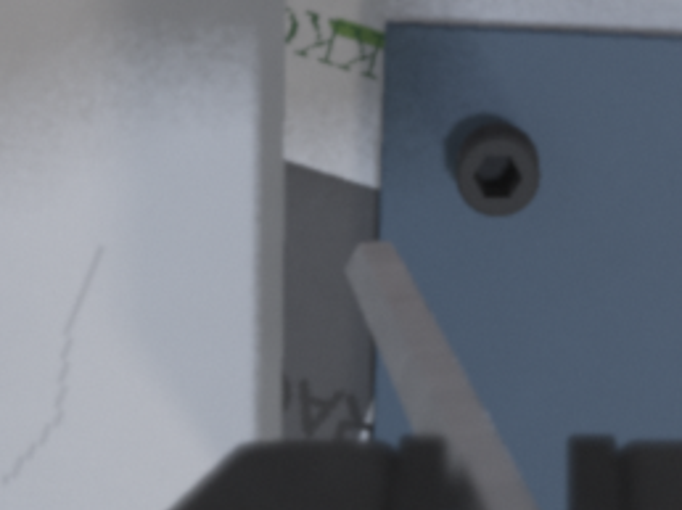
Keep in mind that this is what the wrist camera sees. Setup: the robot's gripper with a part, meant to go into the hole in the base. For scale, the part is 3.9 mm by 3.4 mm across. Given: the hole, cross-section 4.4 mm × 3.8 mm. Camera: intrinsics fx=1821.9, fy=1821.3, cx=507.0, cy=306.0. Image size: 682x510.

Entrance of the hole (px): (497, 177)
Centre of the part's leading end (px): (375, 267)
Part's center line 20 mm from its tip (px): (425, 369)
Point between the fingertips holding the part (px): (507, 477)
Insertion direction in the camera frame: [0.00, -0.30, 0.95]
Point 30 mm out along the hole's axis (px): (495, 271)
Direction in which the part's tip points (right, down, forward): [-0.20, -0.29, 0.93]
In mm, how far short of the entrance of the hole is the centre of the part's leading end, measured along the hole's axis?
Can't tell exactly from nearly end-on: about 37 to 54 mm. A look from the side would settle it.
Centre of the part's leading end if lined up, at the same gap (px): (494, 345)
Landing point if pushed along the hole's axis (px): (412, 119)
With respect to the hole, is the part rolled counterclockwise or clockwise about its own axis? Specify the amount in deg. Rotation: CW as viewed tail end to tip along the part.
3 deg counterclockwise
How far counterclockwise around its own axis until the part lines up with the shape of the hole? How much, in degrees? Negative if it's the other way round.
-3
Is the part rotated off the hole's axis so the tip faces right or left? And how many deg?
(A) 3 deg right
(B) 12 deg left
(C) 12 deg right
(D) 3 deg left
B
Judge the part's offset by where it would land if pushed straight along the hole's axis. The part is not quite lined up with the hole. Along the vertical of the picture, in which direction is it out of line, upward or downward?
Upward
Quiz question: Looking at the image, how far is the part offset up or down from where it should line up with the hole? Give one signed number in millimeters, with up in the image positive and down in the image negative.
+5.2 mm
